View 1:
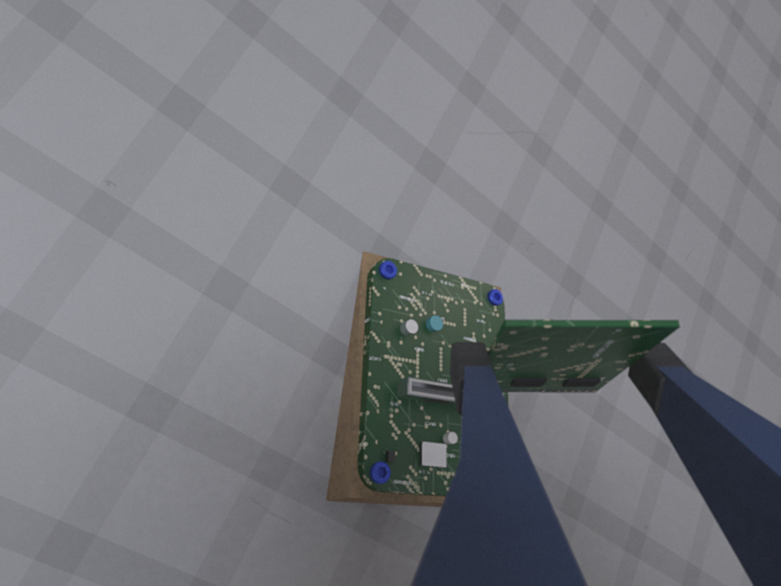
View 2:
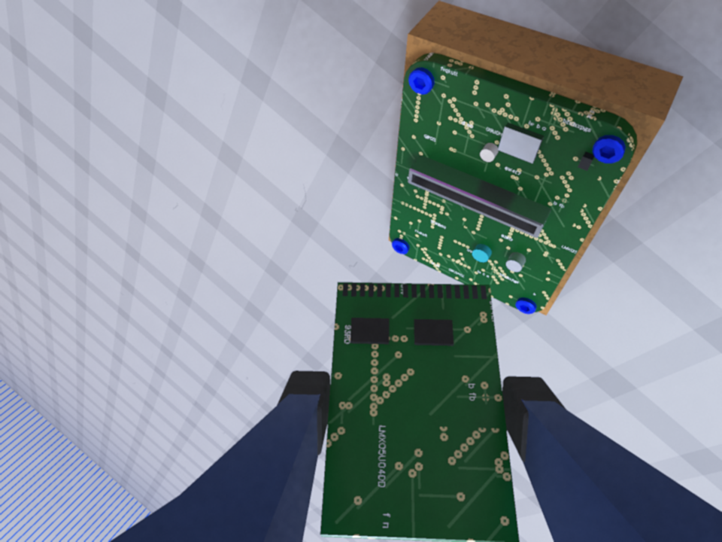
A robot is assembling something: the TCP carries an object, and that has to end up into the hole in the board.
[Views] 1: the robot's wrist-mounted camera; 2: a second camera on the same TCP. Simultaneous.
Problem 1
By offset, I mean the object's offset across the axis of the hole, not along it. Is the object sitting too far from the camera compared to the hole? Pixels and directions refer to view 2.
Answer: No
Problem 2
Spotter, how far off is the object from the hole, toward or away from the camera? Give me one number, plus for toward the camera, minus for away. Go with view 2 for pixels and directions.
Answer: +4.4 mm
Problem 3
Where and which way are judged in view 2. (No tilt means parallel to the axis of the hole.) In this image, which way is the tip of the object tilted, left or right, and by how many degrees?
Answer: Left, 29 degrees
